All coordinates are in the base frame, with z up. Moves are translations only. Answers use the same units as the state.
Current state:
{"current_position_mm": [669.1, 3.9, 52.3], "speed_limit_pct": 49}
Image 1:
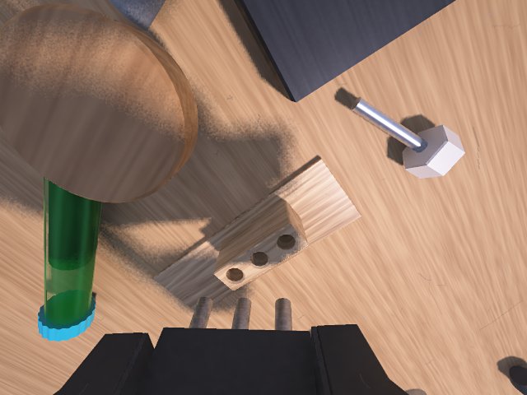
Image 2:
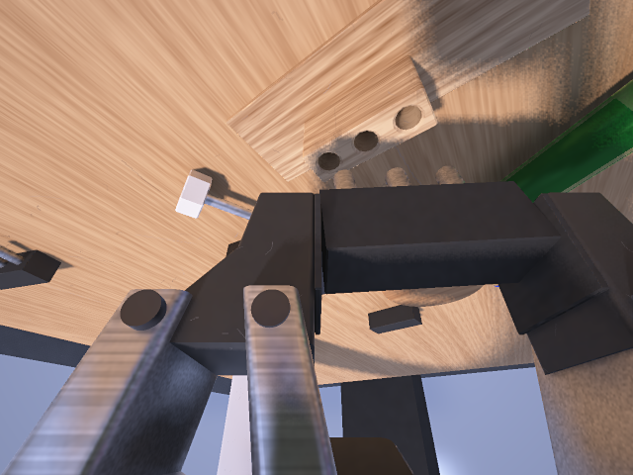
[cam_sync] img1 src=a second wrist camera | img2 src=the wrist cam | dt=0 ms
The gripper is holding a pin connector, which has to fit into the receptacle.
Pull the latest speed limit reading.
49%
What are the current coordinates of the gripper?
[669.1, 3.9, 52.3]
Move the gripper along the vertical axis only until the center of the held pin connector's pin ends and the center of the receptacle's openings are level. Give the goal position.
[669.1, 3.9, 36.4]
